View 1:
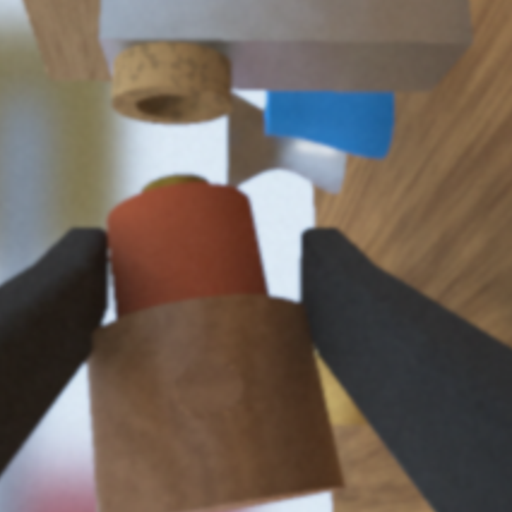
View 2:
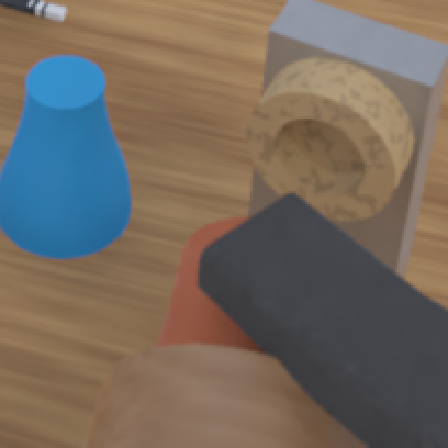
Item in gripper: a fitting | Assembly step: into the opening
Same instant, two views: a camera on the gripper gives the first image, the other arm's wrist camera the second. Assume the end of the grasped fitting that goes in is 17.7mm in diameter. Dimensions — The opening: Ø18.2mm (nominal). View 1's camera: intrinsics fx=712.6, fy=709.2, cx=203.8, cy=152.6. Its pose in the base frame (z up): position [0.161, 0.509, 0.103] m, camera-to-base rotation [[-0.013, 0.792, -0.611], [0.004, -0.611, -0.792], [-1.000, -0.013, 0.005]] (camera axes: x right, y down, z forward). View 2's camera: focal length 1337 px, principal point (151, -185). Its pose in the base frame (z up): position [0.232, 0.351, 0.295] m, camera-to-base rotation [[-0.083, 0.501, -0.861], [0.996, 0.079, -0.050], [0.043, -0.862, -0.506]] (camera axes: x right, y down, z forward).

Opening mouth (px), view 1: (172, 107)
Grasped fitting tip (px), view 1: (175, 189)
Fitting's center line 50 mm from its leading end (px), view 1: (207, 405)
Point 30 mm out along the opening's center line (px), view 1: (168, 225)
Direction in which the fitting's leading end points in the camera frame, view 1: [-0.15, -0.87, 0.47]
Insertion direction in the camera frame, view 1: [0.01, -0.96, 0.27]
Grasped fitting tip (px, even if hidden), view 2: (284, 244)
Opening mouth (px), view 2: (319, 157)
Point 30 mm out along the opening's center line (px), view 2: (257, 267)
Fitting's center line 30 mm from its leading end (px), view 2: (252, 404)
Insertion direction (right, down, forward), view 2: [0.45, -0.43, 0.78]
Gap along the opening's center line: 22 mm
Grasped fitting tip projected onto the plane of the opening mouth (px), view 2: (327, 166)
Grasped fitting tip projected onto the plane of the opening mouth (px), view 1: (177, 104)
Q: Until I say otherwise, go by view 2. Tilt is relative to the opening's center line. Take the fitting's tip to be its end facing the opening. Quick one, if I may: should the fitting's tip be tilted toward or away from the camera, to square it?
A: Away
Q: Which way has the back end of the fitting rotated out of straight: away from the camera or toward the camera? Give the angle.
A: Away from the camera, 6°
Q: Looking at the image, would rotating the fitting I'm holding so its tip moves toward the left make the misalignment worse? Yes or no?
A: Yes
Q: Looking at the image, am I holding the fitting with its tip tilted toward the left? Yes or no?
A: Yes
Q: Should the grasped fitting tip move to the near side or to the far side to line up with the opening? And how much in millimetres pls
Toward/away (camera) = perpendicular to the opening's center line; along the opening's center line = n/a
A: Near side, 1 mm
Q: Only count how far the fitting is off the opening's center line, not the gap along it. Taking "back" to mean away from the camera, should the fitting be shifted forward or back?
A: forward
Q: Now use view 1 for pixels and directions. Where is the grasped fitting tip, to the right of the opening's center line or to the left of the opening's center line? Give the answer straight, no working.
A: Right
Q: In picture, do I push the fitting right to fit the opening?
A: No
